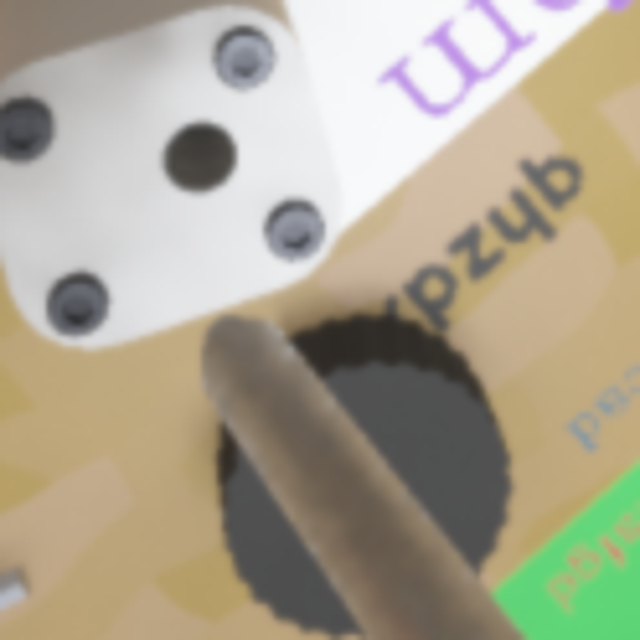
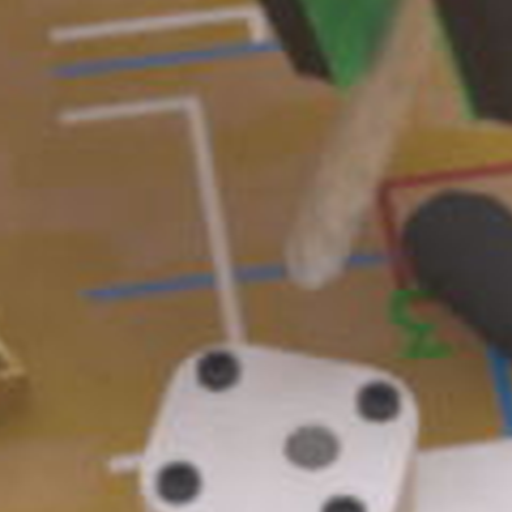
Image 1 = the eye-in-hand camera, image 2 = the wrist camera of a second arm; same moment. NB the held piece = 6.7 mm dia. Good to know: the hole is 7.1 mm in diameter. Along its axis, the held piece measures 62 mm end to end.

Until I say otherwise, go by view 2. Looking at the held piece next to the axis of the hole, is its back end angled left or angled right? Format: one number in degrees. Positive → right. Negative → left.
13

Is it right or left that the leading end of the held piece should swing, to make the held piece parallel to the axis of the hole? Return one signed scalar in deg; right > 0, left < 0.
13

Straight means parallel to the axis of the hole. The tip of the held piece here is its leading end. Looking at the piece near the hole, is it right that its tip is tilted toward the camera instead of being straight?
No

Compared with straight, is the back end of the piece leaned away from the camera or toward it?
Toward the camera
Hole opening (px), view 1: (200, 157)
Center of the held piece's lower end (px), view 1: (225, 337)
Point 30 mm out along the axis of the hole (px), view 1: (222, 314)
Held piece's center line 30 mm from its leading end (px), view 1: (398, 574)
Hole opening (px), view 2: (312, 447)
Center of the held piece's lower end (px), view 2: (306, 276)
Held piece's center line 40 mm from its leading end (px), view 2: (392, 70)
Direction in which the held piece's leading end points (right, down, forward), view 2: [-0.23, 0.45, 0.86]
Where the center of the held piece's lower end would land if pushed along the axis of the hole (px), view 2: (312, 447)
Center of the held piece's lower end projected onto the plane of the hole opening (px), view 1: (200, 157)
